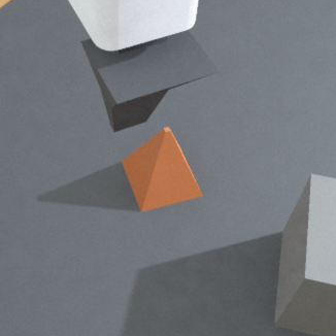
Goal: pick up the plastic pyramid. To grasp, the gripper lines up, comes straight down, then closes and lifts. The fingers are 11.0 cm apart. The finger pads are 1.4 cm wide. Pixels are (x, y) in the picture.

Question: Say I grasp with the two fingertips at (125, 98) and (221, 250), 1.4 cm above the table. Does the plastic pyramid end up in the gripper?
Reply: Yes.
